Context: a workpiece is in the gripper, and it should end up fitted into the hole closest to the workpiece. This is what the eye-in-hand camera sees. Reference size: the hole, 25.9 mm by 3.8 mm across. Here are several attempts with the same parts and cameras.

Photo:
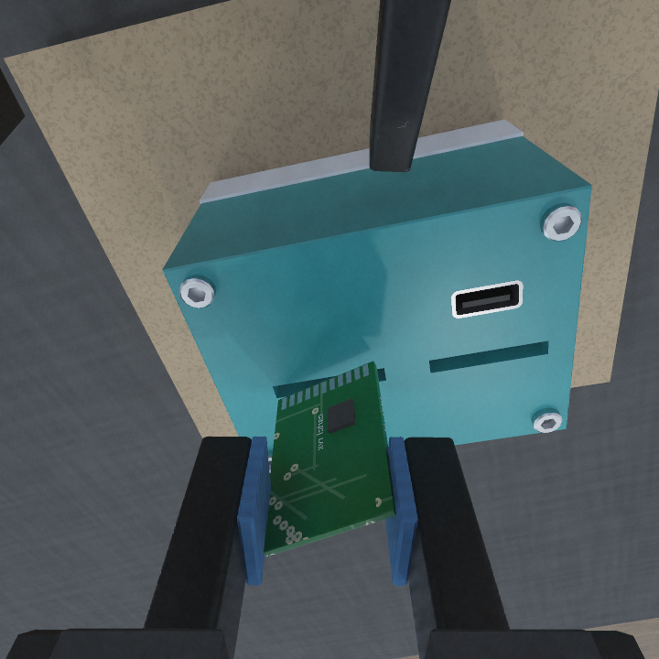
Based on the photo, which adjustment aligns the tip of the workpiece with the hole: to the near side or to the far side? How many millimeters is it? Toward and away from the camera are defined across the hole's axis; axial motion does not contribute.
2.7 mm to the far side
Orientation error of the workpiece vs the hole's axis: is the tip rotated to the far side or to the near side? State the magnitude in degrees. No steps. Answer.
0°
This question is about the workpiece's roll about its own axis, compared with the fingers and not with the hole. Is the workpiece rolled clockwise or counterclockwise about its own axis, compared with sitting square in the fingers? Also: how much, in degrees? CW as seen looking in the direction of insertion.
28° counterclockwise
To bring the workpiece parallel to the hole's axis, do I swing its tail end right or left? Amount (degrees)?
0°
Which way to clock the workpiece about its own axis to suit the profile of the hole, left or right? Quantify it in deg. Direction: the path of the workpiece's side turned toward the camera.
16° right
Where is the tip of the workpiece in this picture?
(326, 382)
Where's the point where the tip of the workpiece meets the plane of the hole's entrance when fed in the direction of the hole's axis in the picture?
(326, 374)
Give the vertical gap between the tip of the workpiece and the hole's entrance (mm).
2.8

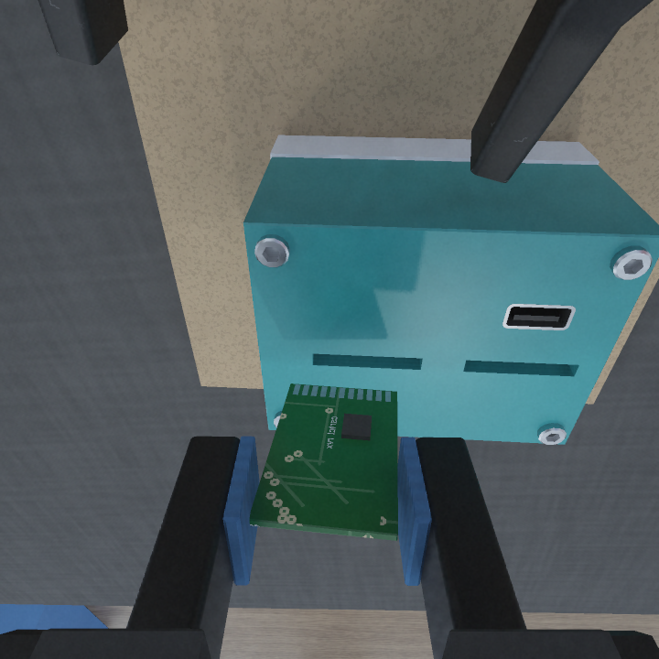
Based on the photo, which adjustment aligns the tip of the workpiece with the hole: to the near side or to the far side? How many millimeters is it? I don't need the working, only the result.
0.1 mm to the far side
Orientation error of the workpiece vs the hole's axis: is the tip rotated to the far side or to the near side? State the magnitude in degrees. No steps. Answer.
9° to the far side
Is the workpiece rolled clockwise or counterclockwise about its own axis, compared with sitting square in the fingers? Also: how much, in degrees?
0°
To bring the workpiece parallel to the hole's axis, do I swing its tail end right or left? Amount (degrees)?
3° right
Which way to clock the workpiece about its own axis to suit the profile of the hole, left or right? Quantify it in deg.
1° right
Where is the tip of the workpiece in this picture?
(343, 389)
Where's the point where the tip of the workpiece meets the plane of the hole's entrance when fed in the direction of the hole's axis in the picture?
(344, 360)
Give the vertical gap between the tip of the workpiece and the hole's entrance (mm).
9.4

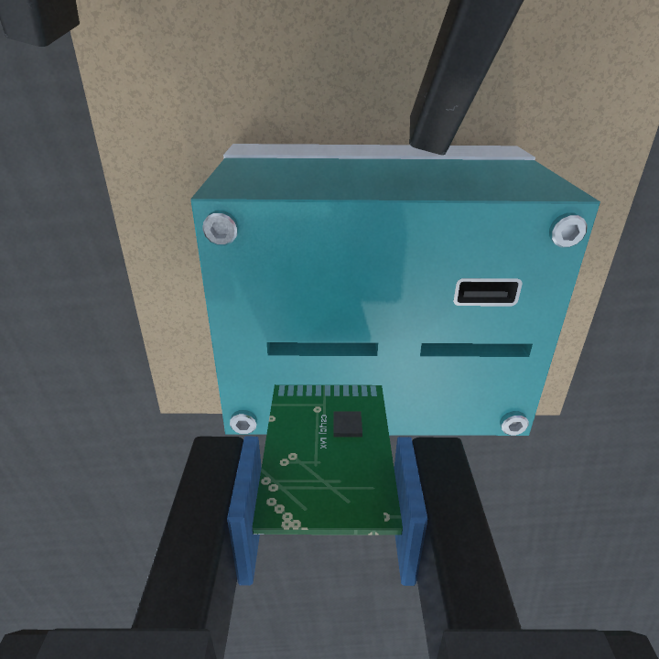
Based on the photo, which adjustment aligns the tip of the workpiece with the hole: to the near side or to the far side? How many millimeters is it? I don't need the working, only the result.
4.0 mm to the near side
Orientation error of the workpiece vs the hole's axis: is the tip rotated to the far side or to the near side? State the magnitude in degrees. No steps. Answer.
0°
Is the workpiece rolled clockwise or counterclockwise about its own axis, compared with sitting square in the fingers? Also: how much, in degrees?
0°
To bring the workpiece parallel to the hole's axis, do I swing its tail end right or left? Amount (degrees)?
0°
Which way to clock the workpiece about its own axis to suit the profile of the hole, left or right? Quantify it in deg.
0°
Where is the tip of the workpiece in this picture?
(328, 387)
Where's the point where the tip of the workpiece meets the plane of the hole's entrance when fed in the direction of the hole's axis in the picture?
(328, 363)
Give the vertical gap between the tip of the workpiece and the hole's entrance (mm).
9.0

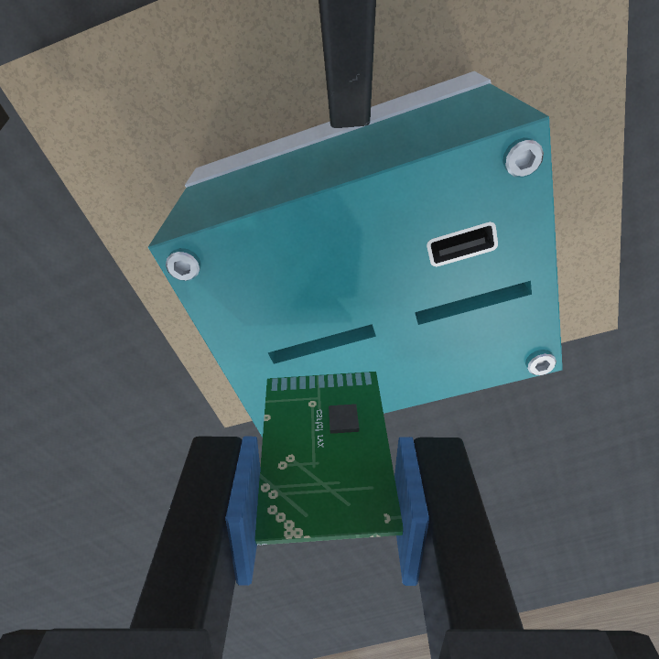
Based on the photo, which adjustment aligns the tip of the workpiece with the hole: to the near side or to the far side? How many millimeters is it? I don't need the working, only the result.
0.3 mm to the near side
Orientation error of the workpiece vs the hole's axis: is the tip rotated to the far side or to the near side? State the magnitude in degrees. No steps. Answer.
4° to the near side
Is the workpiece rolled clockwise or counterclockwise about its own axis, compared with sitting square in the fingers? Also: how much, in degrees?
3° counterclockwise
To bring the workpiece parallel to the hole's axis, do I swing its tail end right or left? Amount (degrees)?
1° left
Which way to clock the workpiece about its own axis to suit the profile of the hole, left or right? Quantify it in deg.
15° left
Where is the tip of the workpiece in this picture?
(321, 376)
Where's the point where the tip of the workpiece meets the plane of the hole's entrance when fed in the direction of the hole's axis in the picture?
(321, 345)
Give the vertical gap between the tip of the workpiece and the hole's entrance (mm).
11.1

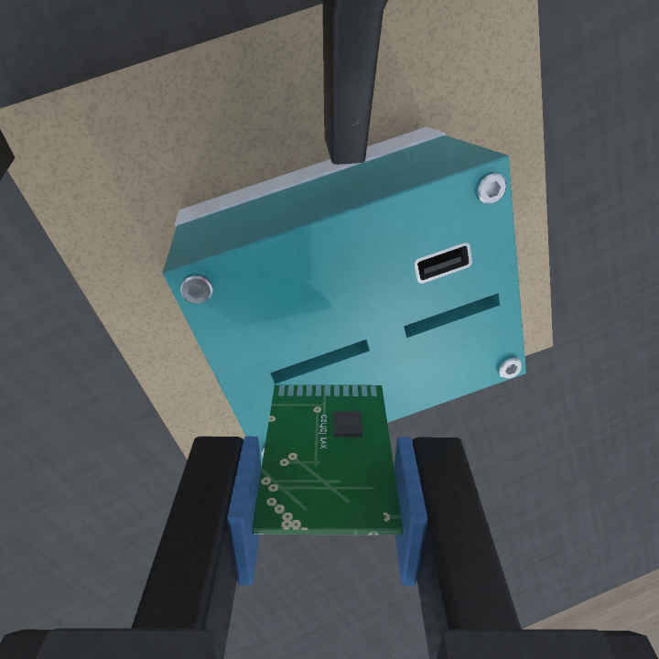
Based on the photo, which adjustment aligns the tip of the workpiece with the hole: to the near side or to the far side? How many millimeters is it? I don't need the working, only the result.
3.7 mm to the far side
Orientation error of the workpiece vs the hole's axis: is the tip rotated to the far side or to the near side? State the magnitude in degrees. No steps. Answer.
0°
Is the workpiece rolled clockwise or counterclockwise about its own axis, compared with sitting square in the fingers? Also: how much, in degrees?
0°
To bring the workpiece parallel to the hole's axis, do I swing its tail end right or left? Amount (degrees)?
11° right
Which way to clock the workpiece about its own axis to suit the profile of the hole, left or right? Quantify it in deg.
16° left
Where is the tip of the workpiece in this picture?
(328, 387)
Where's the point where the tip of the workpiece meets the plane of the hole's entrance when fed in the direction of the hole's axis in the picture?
(316, 350)
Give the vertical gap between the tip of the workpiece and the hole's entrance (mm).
16.0

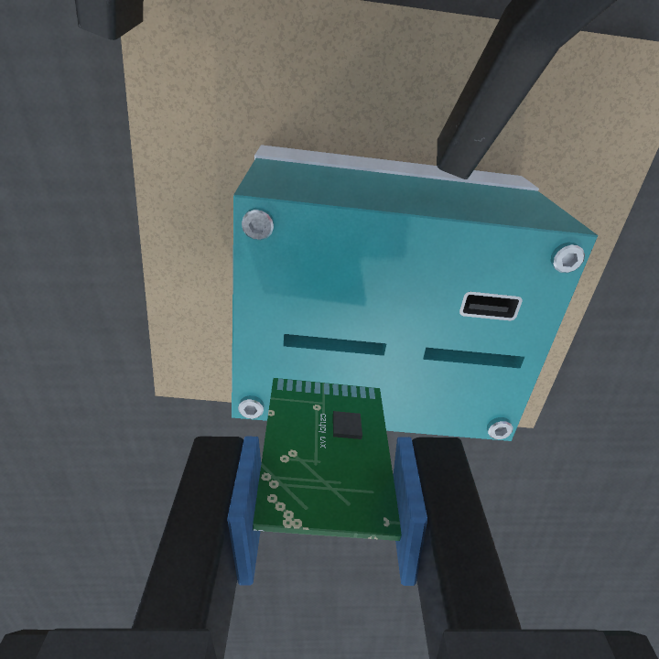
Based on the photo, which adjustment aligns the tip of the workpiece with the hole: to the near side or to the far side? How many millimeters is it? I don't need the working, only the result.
0.4 mm to the far side
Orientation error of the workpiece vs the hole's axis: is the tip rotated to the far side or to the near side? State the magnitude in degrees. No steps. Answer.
2° to the near side
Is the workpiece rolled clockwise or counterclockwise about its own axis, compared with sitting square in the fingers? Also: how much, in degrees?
7° clockwise
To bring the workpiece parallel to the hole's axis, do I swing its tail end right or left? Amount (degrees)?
1° left
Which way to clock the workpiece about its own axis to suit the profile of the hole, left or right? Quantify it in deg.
1° left
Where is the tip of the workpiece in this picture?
(326, 385)
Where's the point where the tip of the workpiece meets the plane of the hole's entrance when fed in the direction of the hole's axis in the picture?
(326, 343)
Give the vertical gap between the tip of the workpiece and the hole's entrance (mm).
16.8

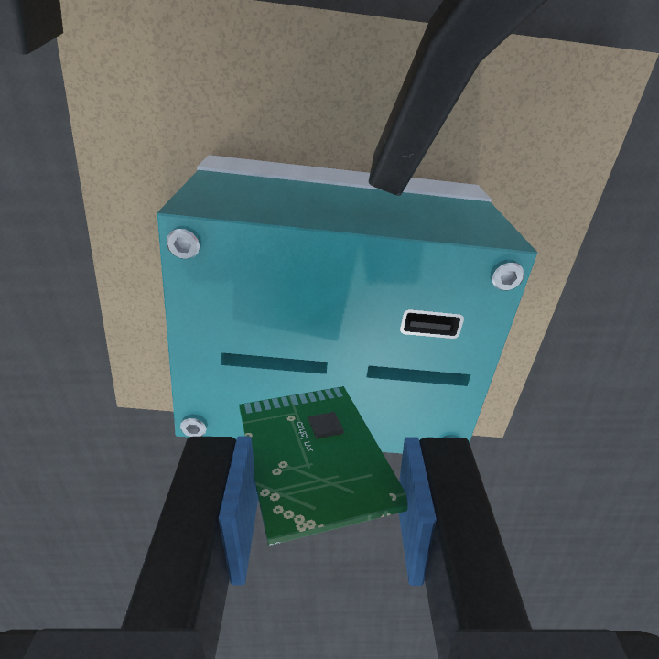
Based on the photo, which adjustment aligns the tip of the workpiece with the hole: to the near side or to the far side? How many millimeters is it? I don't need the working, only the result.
0.9 mm to the far side
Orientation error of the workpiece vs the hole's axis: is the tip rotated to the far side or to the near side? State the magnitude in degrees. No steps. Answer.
8° to the far side
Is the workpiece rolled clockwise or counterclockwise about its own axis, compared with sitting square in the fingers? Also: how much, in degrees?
1° counterclockwise
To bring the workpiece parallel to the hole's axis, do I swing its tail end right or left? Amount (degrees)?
16° left
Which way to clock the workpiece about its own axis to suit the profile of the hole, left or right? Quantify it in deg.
6° right
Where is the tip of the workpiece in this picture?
(292, 397)
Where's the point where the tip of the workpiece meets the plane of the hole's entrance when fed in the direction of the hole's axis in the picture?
(296, 363)
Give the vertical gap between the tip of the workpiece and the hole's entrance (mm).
12.9

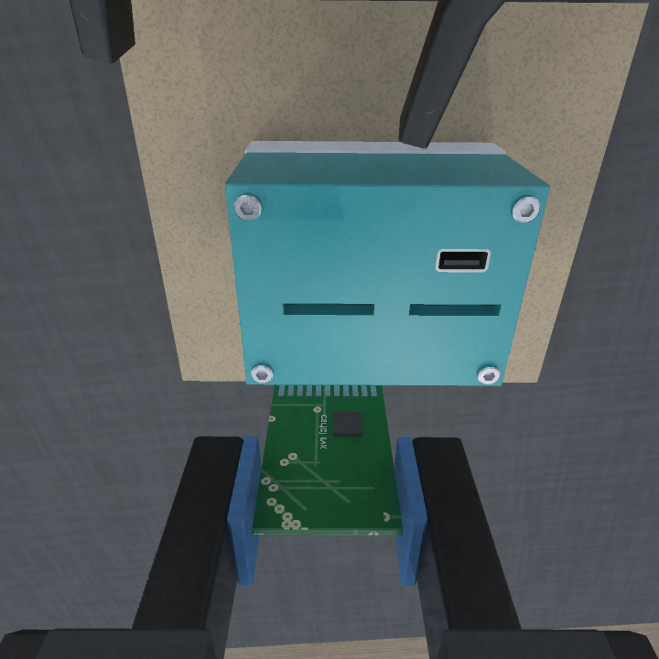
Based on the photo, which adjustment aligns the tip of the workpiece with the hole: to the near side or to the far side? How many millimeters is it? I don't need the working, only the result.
0.0 mm
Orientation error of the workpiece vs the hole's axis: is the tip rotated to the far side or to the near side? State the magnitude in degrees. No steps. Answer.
0°
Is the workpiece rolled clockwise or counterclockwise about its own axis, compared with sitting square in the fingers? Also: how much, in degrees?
0°
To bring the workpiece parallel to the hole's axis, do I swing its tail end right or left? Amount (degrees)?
0°
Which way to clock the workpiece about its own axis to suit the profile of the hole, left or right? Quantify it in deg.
0°
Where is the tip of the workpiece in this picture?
(328, 387)
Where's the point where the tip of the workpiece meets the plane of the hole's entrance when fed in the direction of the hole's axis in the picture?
(328, 309)
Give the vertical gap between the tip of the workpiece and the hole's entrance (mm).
34.9
